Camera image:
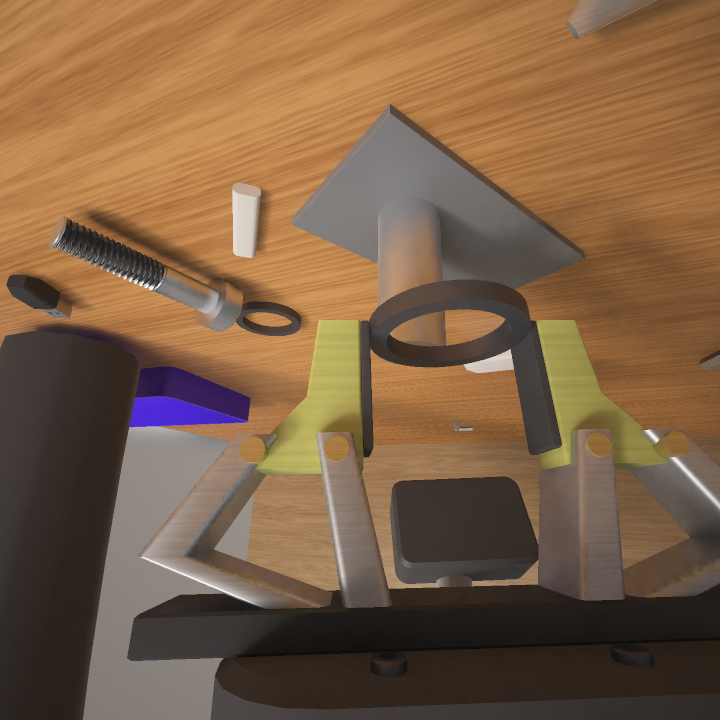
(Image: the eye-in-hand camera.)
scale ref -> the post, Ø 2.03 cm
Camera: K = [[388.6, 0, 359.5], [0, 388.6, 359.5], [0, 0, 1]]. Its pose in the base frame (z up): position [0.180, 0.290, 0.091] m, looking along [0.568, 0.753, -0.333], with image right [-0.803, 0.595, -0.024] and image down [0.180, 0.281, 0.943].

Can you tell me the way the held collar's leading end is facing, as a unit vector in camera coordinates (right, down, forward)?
[-0.02, -0.93, 0.37]
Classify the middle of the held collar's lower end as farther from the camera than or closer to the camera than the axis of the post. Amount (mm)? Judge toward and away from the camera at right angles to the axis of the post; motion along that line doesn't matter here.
Closer, 25.7 mm
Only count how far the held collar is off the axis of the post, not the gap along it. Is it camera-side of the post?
Yes.
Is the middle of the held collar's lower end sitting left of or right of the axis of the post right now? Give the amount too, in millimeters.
Right, 8.8 mm
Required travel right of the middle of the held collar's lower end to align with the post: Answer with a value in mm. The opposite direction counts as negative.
-8.8
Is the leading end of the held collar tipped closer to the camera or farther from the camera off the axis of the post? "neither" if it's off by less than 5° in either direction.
neither
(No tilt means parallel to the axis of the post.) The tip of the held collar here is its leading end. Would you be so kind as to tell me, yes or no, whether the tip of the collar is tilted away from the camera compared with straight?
Yes
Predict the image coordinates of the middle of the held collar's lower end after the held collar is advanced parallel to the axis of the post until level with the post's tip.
[444, 313]
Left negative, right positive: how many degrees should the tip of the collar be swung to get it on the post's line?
3°
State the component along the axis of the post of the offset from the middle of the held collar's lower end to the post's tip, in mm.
2.1 mm
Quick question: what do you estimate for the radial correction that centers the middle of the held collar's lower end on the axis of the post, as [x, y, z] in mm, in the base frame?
[19.3, 19.0, 0.0]
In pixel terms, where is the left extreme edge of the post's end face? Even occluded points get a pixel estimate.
[377, 355]
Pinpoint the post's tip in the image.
[411, 354]
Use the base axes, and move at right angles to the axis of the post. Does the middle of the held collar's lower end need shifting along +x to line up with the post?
Yes
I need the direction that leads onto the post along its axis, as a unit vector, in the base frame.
[0.00, 0.00, -1.00]
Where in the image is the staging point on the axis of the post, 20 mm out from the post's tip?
[412, 422]
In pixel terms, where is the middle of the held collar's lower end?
[445, 322]
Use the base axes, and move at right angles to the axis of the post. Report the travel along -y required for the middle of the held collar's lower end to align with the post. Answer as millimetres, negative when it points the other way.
-19.0
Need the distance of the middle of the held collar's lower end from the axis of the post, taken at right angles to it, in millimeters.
27.1 mm
